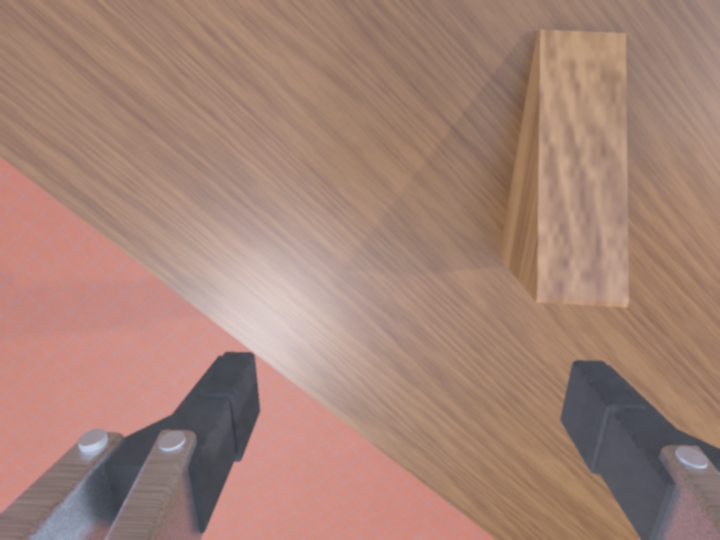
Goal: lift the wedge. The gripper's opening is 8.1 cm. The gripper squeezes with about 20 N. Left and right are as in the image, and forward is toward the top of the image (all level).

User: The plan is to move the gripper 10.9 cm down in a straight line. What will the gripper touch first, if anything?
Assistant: The wedge
